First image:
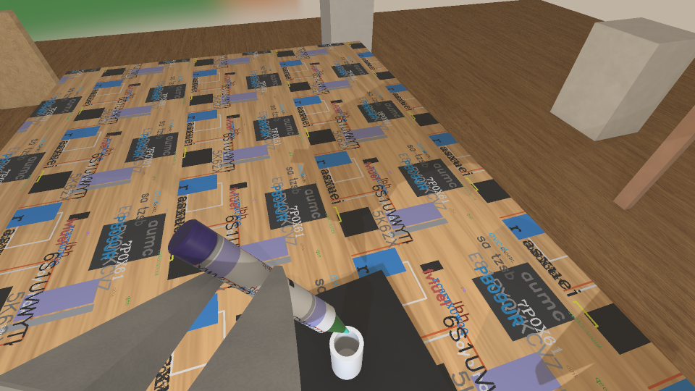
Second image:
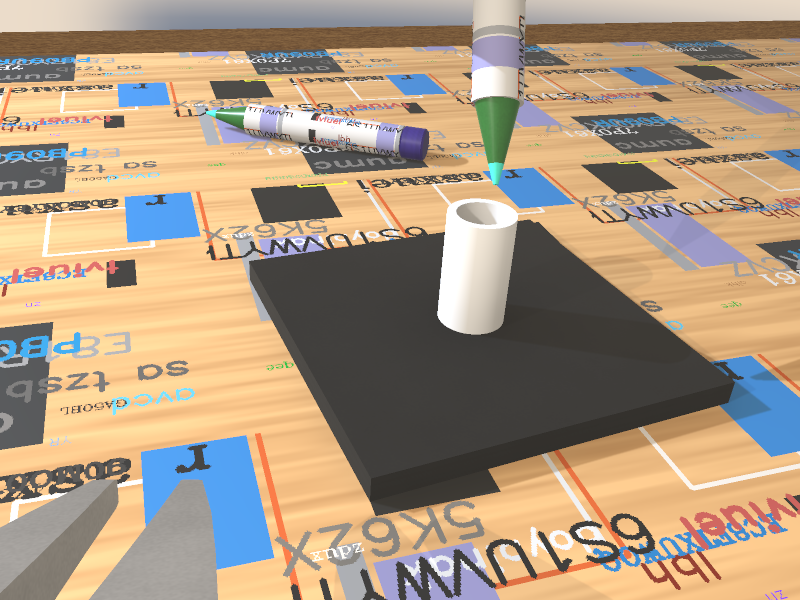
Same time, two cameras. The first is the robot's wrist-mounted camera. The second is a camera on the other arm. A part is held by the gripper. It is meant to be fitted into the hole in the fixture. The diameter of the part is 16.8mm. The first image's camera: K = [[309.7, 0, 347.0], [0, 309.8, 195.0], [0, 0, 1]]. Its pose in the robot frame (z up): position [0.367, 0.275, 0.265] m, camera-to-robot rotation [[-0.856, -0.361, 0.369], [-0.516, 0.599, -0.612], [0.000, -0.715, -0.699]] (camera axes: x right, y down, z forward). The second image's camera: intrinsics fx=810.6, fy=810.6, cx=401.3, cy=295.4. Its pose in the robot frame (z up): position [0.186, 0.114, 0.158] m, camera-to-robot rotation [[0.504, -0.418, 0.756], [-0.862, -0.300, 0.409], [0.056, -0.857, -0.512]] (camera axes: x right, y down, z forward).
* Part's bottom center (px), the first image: (348, 332)
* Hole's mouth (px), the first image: (346, 343)
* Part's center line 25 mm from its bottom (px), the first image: (325, 318)
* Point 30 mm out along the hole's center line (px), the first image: (346, 324)
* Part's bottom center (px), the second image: (495, 184)
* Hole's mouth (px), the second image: (482, 213)
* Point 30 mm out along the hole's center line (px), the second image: (493, 123)
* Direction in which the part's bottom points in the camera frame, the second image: [-0.03, 1.00, -0.05]
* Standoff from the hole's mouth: 10.6 mm
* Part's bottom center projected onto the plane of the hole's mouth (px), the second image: (491, 214)
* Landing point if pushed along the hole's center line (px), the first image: (348, 338)
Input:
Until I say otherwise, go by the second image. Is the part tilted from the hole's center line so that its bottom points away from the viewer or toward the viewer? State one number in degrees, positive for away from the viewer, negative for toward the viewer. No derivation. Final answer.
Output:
-34
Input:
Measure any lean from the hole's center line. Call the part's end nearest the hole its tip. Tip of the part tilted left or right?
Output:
Right
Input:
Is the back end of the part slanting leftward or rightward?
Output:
It slants leftward.
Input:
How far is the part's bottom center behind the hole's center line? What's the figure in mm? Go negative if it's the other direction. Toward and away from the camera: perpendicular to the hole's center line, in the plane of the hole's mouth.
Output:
-0.6
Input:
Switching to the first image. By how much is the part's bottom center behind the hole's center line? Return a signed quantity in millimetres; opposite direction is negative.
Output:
2.9
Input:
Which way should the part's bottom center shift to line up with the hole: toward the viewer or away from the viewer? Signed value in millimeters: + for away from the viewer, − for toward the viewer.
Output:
-2.9
